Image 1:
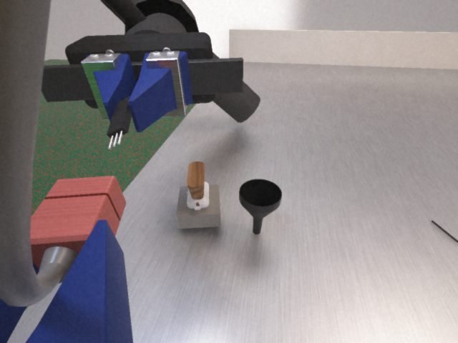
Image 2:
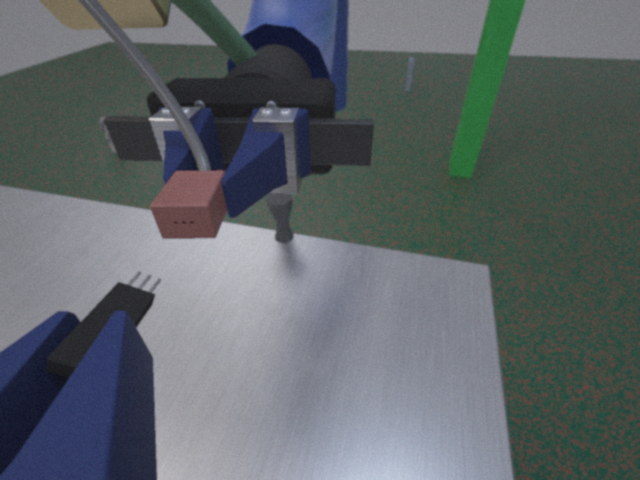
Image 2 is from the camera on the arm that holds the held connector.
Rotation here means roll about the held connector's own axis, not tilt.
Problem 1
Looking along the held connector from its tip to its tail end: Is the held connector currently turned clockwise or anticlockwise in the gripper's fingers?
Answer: Anticlockwise
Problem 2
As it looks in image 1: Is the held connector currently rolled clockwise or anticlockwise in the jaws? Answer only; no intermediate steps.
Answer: Anticlockwise
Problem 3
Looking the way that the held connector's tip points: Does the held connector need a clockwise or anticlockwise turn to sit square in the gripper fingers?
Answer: Anticlockwise
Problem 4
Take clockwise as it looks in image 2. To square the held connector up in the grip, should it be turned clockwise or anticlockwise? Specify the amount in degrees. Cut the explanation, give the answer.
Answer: 25° anticlockwise
